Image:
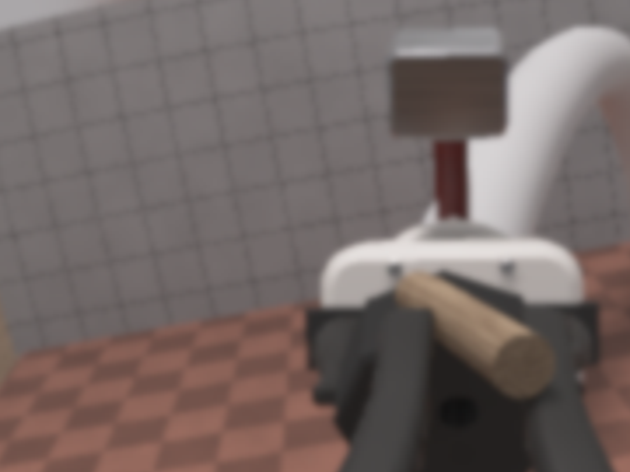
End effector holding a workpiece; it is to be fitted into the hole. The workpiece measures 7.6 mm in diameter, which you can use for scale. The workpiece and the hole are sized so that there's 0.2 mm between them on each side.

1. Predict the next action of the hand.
Tilt the workpiece's back end 16° to the left and 22° further from the camera, pivoting on its tip. Shift the workpiece 6.8 mm to the right and 33.2 mm further from the camera. Then push it straight in.
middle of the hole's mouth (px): (458,412)
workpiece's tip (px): (418,294)
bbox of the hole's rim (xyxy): [437, 396, 479, 428]
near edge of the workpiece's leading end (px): (415,271)
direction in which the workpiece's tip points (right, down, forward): [-0.28, -0.13, 0.95]
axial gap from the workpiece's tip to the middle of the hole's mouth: 10.7 mm
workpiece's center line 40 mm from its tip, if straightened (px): (414,461)
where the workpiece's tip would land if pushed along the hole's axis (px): (419,260)
